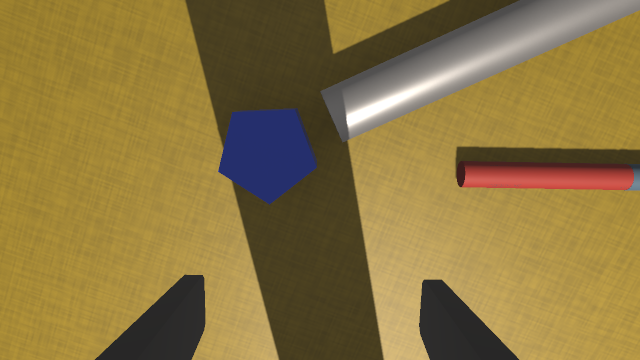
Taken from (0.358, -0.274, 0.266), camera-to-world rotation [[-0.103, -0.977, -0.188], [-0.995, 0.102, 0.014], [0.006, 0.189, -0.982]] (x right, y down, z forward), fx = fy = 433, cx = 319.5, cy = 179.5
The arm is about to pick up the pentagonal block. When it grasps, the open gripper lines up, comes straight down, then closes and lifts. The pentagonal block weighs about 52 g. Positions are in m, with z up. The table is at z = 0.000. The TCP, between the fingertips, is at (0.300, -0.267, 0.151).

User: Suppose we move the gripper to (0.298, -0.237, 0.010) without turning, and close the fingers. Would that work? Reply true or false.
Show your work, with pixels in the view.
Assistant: Open fingertips: (215, 202) and (318, 204)
Their height above the table: 0.010 m
Way in: clear.
The fingers overlap it by 0.019 m from their tips.
They meet a corner or a slope.
That's too steep for friction to hold.
Answer: false

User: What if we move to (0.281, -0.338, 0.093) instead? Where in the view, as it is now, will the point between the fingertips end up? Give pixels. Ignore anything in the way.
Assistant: (487, 264)

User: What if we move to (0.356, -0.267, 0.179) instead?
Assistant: (281, 110)

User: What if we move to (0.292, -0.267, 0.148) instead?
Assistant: (317, 322)

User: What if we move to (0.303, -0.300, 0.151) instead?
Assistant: (429, 282)

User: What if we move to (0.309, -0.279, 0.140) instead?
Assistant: (349, 255)

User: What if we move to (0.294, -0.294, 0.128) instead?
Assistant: (395, 279)

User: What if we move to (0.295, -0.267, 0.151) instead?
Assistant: (315, 319)

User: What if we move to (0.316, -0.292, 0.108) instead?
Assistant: (375, 203)
